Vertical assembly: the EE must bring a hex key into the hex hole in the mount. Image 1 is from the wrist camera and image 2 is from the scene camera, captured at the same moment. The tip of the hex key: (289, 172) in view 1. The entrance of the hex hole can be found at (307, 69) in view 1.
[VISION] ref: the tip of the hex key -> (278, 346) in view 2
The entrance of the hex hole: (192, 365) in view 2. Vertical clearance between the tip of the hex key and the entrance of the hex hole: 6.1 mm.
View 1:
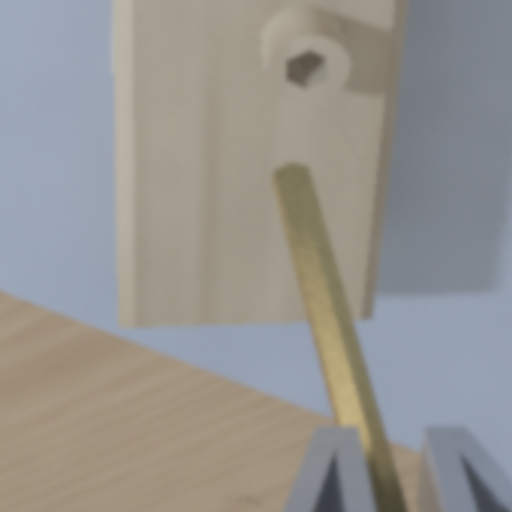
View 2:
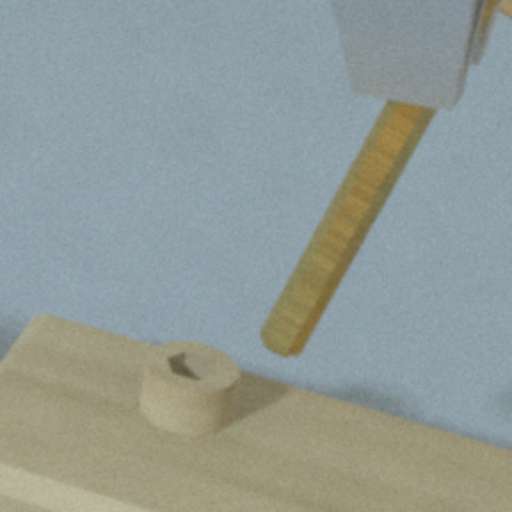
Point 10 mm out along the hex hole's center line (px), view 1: (322, 136)
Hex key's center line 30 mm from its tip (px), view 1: (374, 479)
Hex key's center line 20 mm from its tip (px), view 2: (378, 166)
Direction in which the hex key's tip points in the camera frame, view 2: [-0.33, 0.82, 0.47]
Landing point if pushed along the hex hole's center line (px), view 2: (267, 401)
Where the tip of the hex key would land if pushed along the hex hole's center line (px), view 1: (281, 131)
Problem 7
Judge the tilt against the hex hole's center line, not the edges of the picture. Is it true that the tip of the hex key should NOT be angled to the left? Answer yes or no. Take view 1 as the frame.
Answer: yes
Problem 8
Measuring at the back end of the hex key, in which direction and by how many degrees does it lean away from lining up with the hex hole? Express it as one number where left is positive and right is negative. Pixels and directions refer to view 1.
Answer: -4°
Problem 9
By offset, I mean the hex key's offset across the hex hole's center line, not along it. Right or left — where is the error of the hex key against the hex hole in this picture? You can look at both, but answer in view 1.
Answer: Left
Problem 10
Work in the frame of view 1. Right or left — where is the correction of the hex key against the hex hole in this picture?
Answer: Right
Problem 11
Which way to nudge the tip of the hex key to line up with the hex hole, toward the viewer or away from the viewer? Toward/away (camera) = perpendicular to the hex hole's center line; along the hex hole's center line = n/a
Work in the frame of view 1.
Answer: Toward
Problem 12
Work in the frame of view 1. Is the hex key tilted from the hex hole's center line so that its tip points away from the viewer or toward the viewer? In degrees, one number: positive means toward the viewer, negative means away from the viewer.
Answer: 16
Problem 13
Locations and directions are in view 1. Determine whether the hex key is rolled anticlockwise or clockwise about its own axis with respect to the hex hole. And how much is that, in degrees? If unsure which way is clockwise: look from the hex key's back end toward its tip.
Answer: 0°
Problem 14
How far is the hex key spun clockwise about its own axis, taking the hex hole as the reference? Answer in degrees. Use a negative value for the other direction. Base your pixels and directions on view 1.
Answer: 0
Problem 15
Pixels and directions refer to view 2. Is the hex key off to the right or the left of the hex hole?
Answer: It's off to the right.
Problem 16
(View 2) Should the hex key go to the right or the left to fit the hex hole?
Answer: It should go to the left.
